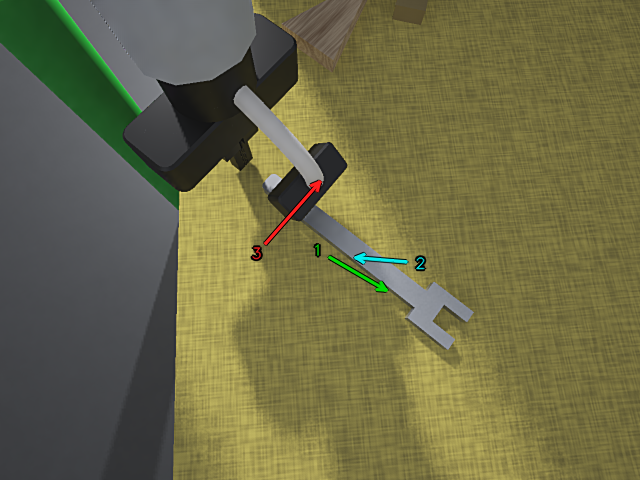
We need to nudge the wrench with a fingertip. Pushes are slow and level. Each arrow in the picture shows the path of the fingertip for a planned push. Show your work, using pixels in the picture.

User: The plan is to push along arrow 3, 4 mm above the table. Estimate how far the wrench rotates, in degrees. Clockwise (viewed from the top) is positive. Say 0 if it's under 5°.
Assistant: Center of mass: (367, 259)
Path: (265, 243) to (319, 182)
Looking along the push, its line passes 85 mm left of the center of mass.
Pushing on the left turns it clockwise.
Answer: 21
